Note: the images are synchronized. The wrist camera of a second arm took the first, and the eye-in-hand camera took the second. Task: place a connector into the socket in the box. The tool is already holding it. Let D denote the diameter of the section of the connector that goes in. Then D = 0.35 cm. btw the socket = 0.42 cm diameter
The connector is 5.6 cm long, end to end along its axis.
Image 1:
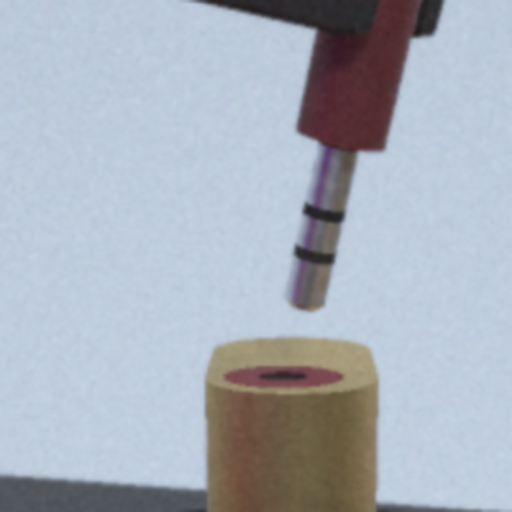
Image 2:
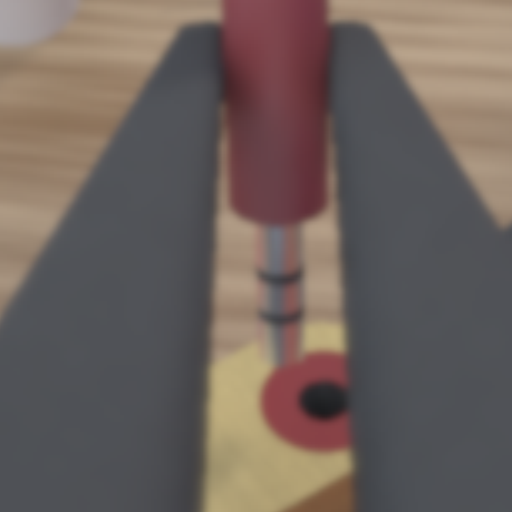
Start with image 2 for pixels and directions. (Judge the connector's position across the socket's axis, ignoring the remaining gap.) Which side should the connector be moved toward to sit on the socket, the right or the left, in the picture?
right
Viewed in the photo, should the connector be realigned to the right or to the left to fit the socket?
Right
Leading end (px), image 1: (303, 306)
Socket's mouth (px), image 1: (283, 376)
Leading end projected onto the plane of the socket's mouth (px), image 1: (302, 370)
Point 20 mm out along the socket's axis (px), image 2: (326, 221)
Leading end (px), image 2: (281, 358)
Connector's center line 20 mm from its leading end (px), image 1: (357, 62)
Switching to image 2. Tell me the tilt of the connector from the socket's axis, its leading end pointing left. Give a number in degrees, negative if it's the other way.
-0.8
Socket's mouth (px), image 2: (324, 400)
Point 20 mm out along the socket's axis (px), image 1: (282, 126)
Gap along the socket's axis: 5.4 mm
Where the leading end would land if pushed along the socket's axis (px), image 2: (282, 403)
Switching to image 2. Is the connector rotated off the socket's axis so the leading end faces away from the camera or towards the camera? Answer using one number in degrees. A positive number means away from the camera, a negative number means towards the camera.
-14.3
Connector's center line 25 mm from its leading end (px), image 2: (276, 64)
